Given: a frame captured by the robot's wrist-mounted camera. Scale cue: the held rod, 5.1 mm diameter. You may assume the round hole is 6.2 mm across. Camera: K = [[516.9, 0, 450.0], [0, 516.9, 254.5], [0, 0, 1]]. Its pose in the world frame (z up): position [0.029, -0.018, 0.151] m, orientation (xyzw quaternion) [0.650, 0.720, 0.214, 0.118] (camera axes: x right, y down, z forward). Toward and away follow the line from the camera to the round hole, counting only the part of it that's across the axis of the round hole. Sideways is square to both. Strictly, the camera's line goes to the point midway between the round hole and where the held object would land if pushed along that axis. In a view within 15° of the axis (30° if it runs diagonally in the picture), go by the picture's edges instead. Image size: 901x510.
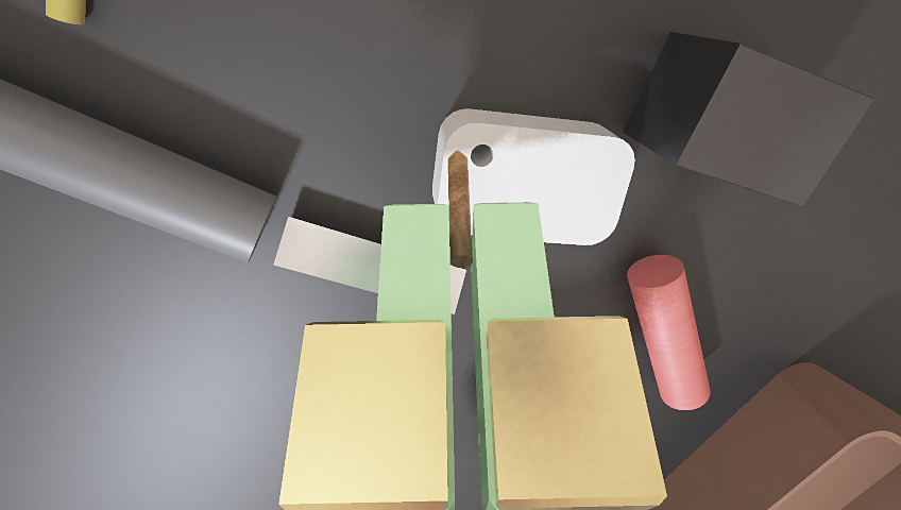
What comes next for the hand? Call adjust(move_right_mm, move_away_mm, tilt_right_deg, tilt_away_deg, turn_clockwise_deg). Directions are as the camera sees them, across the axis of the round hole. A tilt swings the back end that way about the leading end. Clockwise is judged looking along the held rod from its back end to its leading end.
adjust(5.3, 5.4, 17, -25, 0)
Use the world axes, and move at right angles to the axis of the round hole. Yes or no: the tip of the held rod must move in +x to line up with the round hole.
Yes
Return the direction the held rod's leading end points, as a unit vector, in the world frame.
[-0.50, 0.01, -0.87]
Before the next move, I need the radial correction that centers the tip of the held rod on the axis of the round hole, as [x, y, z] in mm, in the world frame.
[1.6, 7.4, 0.0]
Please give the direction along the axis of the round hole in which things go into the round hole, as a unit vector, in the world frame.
[0.00, 0.00, -1.00]
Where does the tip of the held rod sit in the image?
(457, 151)
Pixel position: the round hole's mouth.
(482, 155)
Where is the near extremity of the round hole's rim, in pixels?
(477, 145)
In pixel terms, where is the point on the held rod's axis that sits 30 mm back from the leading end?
(460, 248)
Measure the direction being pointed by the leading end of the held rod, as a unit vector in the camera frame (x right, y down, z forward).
[-0.02, -0.84, 0.54]
